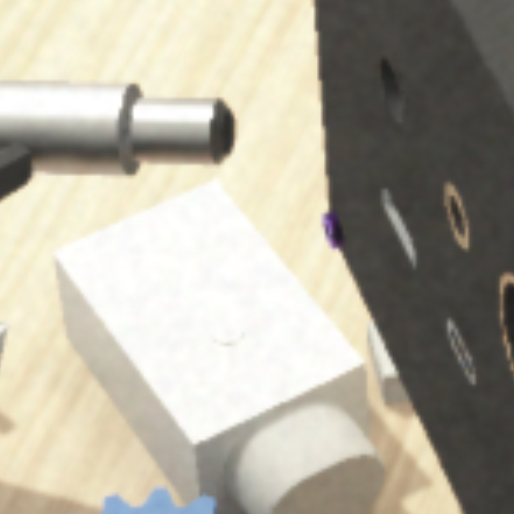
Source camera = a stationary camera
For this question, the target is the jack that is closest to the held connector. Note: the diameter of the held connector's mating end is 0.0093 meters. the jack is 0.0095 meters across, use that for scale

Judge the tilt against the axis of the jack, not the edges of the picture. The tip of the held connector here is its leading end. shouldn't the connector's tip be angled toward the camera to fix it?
no
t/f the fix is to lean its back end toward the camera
true
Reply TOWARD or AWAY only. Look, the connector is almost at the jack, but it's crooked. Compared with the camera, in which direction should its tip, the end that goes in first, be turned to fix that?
AWAY
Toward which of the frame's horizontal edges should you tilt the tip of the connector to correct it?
Toward the top edge
